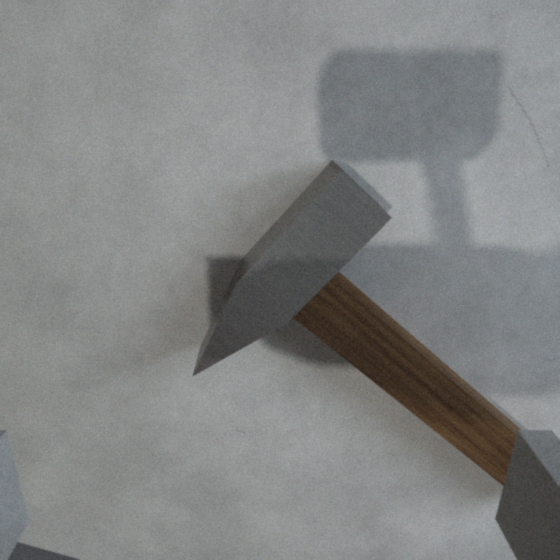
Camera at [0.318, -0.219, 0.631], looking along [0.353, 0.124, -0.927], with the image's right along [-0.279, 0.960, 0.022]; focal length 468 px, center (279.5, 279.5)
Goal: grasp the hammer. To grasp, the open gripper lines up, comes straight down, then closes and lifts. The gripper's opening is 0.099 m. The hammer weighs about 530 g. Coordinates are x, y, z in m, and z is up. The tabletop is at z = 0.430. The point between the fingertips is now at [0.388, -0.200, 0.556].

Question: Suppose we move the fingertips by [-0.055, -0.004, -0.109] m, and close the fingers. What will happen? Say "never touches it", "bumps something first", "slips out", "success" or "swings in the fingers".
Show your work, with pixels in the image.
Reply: Open fingertips: [163, 143] and [424, 147]
Their height above the table: 0.017 m
Way in: clear.
The fingers overlap it by 0.010 m from their tips.
They meet a corner or a slope.
That's too steep for friction to hold.
Answer: slips out

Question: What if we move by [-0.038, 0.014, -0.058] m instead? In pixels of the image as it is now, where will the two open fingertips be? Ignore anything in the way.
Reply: [178, 236] and [511, 239]

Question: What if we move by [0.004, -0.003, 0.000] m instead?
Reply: [6, 484] and [481, 482]
